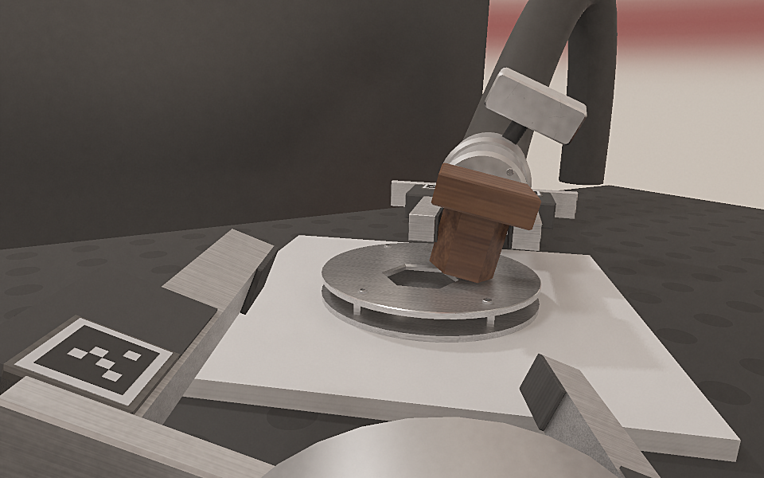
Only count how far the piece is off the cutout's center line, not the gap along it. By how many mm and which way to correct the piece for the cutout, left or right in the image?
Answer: 19.4 mm left
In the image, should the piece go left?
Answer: Yes
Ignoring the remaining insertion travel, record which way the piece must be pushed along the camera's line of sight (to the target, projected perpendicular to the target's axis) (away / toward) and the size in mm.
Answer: Toward, 3.1 mm
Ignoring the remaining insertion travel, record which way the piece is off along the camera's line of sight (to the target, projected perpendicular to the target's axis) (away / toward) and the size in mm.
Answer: Away, 3.1 mm
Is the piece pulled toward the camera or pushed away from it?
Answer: pushed
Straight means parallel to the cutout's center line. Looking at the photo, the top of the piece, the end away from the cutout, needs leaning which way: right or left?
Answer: left
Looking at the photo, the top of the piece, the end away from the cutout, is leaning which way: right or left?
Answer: right
